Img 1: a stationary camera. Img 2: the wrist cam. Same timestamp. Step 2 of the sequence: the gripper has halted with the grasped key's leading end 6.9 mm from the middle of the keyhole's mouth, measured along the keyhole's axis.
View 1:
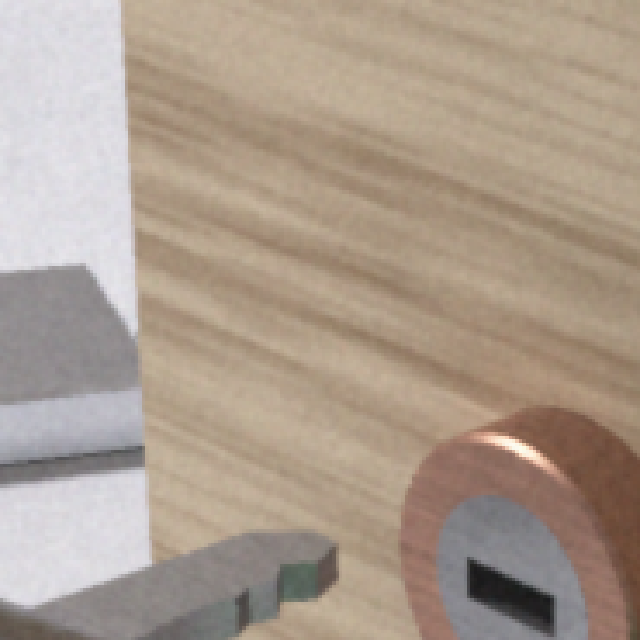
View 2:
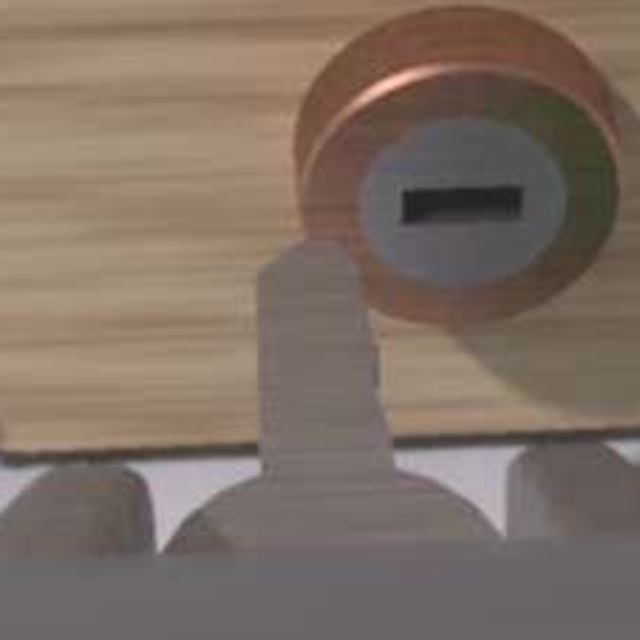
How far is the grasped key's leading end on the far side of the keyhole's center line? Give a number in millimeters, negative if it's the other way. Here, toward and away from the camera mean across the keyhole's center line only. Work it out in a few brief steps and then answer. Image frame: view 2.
View 2: tip at [317, 257], keyhole at [462, 205]
View 1: tip at [325, 555], keyhole at [511, 597]
Let g be the gap along the axis, d the offset away from view 2's camera, and s the offset to the right in view 2
s ≈ -9.5 mm
In view 2 it looks 1.9 mm out along the axis: 0.63 g + 0.78 d + 0.04 s = 1.9
In view 1 it looks -7.1 mm across the axis (down is positive): 0.86 d + 0.51 s = -7.1
Solving: g = 6.9 mm, d = -2.6 mm
So: -2.6

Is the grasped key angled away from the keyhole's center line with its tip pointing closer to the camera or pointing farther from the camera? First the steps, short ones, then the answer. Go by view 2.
If it were straight, the grasped key would be seen about 40° from end-on
It's seen about 38° from end-on
Its rear end leans 40 - 38 = 2° closer to the camera, so its tip points farther from the camera
So: farther

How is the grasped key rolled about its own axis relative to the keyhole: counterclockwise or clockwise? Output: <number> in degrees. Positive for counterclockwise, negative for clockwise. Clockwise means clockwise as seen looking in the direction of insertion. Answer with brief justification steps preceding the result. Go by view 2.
Across its tip, its midline runs from [299, 258] to [335, 256]
Matched to the keyhole, that would run from [299, 258] to [335, 257]
So it's rolled about 1° counterclockwise
So: 1

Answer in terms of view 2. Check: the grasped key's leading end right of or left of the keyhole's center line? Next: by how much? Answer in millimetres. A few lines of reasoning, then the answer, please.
Tip at [317, 257], keyhole at [462, 205]
Gap along the axis ≈ 6.9 mm
Pushed straight in, it lands at [312, 187]
Its miss has a component of 147.1 px left
Scale that way ≈ 15.54 px/mm
Offset = 147.1 / 15.54 = 9.5 mm
So: left, 9.5 mm
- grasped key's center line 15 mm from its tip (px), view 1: [137, 623]
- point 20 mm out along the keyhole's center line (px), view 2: [491, 420]
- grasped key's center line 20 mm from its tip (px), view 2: [329, 482]
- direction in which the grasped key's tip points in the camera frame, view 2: [-0.07, -0.76, 0.64]
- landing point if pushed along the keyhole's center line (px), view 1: [405, 522]
